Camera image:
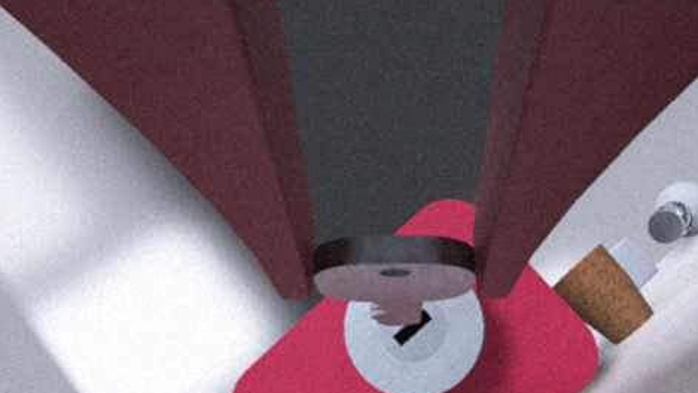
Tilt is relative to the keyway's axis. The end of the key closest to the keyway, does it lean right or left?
It leans left.

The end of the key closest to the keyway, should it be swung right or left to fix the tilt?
It should be swung right.

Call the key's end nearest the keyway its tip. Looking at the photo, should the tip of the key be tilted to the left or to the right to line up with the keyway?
To the right.

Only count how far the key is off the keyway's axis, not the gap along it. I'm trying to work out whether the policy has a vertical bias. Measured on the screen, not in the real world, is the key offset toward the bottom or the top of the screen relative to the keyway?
Top

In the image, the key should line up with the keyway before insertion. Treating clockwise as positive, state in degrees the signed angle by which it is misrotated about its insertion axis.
+40°

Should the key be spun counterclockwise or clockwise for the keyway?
Counterclockwise

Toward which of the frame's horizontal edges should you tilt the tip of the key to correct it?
Toward the top edge
